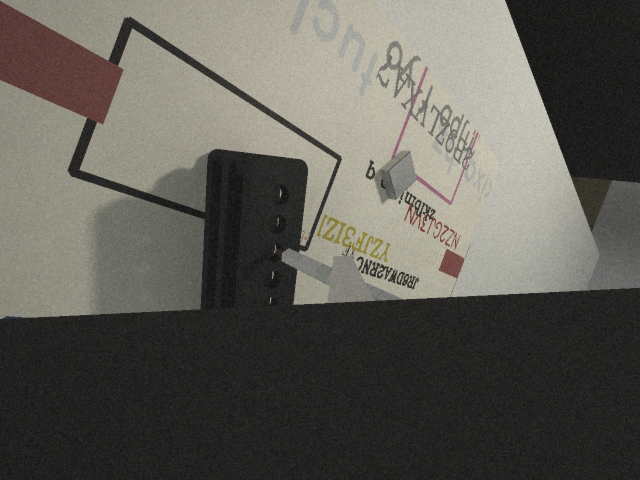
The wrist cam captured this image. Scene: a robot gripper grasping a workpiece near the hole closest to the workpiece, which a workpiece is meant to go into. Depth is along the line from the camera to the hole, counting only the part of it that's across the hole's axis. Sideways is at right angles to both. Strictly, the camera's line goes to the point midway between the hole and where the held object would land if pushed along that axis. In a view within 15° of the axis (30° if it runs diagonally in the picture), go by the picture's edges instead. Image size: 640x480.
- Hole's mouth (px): (275, 252)
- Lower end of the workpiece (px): (274, 249)
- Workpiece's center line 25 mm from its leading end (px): (305, 264)
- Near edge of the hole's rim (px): (268, 249)
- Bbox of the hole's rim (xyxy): [266, 243, 283, 262]
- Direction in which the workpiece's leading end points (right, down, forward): [-0.61, -0.22, 0.76]
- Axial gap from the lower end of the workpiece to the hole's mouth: 0.2 mm
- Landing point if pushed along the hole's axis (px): (274, 249)
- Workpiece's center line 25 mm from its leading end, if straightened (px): (307, 266)
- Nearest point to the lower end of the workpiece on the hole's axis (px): (275, 252)
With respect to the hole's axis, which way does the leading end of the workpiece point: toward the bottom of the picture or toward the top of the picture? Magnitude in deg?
0.2° down
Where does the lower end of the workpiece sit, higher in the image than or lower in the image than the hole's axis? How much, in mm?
1.1 mm higher
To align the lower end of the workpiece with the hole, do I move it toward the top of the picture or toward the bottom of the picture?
Down
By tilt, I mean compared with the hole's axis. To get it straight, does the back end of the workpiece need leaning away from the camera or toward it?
Away from the camera
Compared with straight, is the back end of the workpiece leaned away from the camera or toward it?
Toward the camera
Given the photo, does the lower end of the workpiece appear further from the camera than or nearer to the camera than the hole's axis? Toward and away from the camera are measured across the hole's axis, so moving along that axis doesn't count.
Nearer
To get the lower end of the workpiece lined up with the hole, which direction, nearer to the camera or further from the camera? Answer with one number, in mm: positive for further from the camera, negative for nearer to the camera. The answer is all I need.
1.2
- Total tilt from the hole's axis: 2.8°
